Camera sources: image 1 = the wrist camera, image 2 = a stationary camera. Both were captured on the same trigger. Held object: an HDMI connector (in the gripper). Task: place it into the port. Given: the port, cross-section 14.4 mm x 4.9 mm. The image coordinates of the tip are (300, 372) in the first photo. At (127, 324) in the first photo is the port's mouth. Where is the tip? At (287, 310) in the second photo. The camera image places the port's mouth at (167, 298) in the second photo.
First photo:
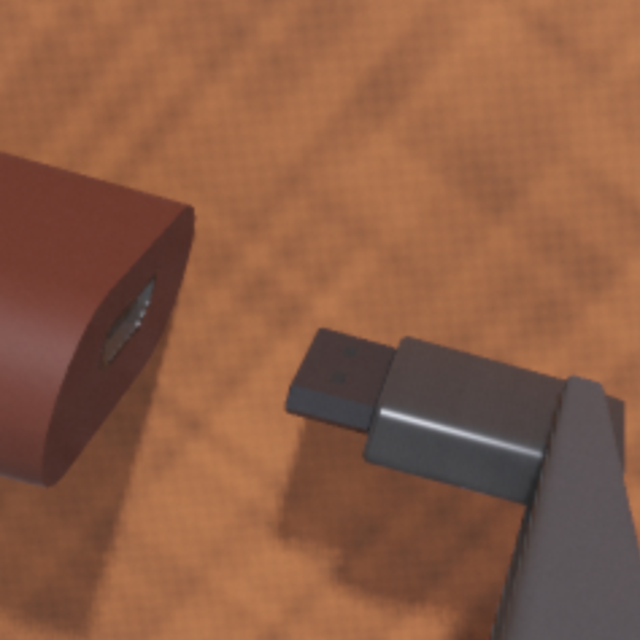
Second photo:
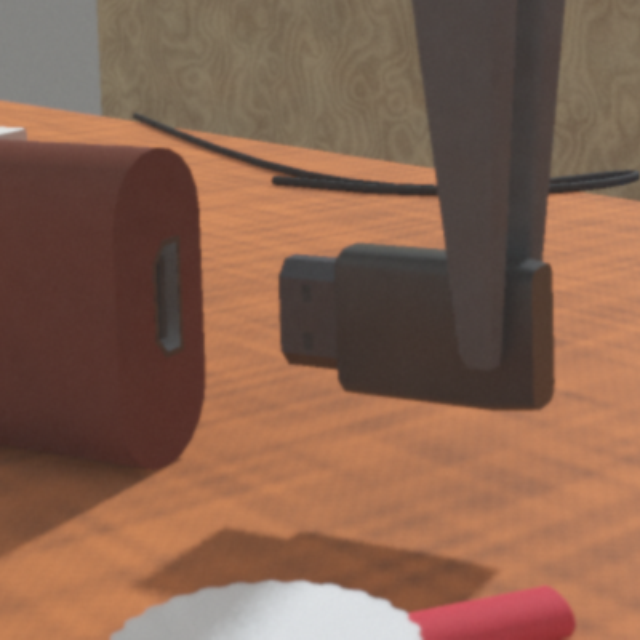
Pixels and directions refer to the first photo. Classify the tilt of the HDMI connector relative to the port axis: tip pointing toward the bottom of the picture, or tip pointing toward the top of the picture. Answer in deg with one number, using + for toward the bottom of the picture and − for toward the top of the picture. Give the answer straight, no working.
0
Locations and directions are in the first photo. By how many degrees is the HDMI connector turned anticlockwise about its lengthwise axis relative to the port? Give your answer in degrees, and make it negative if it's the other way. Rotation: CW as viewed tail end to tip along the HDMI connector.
0
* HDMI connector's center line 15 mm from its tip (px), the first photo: (436, 409)
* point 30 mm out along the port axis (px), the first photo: (404, 399)
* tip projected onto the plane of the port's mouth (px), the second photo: (167, 297)
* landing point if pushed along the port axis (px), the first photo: (127, 325)
